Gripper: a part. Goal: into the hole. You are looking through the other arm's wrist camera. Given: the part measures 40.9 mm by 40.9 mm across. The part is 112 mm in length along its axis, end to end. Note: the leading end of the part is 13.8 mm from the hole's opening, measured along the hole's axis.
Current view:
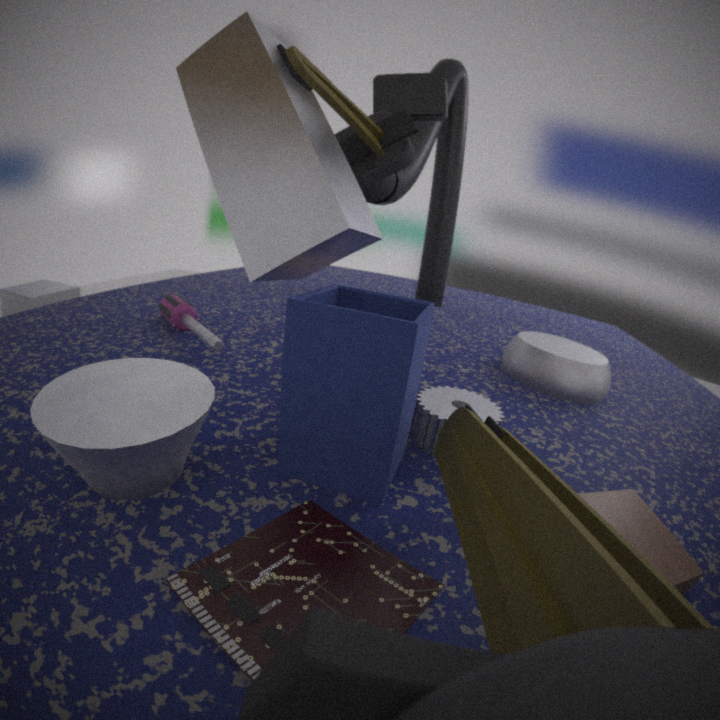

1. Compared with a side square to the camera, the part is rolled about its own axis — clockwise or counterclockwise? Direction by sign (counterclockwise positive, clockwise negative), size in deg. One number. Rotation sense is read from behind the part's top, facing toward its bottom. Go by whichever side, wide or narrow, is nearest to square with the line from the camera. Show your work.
Across its bottom, its midline runs from (279,280) to (368,234)
Square to the camera, that would run from (272,279) to (371,237)
So it's rolled about 21° clockwise
=> -21
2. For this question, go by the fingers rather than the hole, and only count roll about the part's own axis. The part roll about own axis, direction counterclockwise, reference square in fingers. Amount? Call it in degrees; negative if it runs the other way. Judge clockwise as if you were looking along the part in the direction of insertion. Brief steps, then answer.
Across its bottom, its midline runs from (279,280) to (368,234)
Square in the fingers, that would run from (279,280) to (368,234)
So it's rolled about 0°
=> 0
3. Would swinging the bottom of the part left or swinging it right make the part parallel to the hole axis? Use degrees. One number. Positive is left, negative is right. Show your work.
Bottom at (321,257)
50 mm back along its center line: (276,151)
If it were straight, that would be at (338,129)
The difference has a component of 62.9 px left
At about 2.54 px/mm, that's 62.9 / 2.54 = 24.8 mm
Its top leans asin(24.8 / 50) = 30° that way, so its bottom points right
=> 30
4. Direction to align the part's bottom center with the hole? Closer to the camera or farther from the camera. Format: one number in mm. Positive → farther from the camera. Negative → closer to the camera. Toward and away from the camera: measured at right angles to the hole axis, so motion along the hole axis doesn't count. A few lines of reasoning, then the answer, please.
Bottom at (321,257), hole at (369,300)
Gap along the axis ≈ 13.8 mm
Pushed straight in, it lands at (317,293)
Its miss has a component of 0.8 px farther from the camera
Scale that way ≈ 0.47 px/mm
Offset = 0.8 / 0.47 = 1.7 mm
=> -1.7
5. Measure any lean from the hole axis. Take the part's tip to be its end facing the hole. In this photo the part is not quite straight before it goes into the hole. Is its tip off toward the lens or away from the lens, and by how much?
Toward the lens, 16°
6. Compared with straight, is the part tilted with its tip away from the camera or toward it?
It's tilted with its tip toward the camera.
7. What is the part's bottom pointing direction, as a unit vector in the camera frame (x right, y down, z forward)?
[0.39, 0.92, 0.09]
